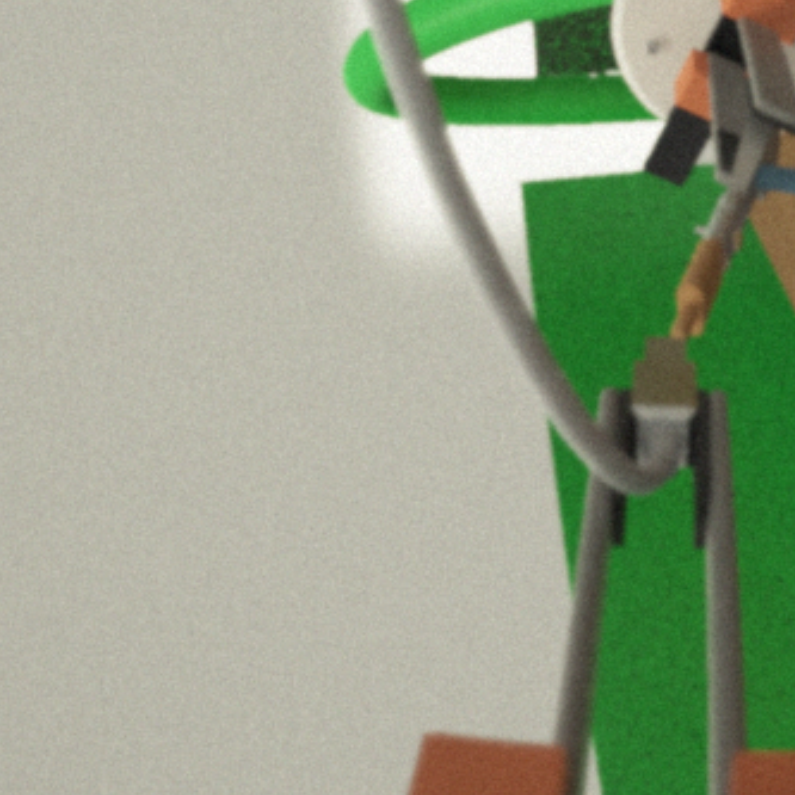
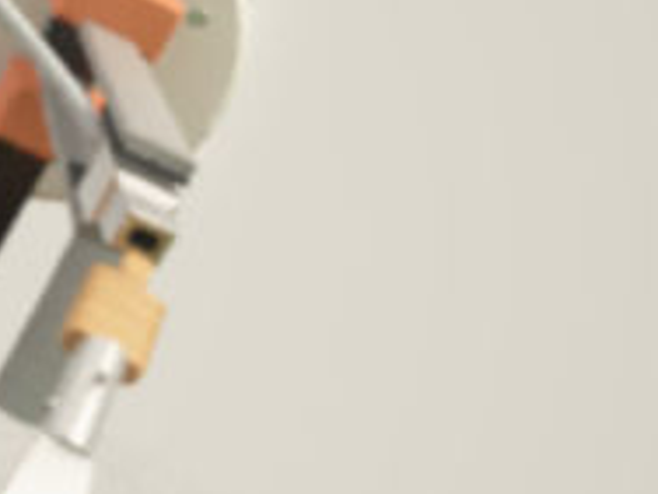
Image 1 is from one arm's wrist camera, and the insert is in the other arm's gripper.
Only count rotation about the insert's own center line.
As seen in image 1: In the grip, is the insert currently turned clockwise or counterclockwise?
counterclockwise

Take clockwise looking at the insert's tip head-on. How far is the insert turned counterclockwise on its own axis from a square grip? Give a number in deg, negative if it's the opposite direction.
25

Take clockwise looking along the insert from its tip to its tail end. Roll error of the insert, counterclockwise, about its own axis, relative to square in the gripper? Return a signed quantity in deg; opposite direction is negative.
25
